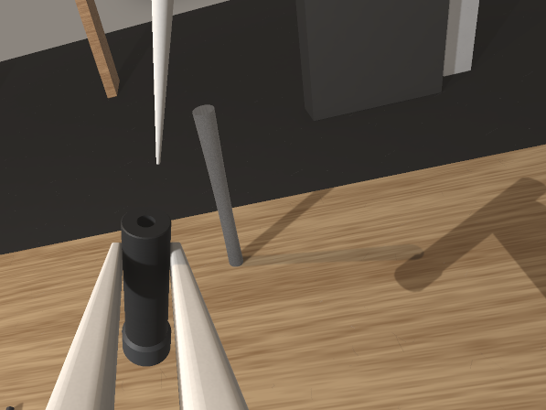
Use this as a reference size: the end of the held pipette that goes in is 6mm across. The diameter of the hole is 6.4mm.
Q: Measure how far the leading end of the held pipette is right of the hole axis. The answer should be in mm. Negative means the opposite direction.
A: 4
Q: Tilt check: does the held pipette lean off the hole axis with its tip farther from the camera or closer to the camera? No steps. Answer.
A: Farther
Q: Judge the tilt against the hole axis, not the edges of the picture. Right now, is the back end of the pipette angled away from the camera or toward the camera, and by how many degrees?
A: Toward the camera, 4 degrees
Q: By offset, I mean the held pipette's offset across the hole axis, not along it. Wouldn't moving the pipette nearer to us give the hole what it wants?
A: No
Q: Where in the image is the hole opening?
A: [146, 221]
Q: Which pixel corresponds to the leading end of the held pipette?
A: [158, 163]
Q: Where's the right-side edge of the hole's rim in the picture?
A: [155, 221]
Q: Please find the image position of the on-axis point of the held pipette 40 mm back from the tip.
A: [161, 34]
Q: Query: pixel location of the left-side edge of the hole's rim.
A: [136, 221]
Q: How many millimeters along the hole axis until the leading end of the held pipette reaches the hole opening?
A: 24 mm
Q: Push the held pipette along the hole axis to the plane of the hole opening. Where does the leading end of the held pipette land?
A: [157, 224]
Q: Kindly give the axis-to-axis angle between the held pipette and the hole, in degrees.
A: 4°
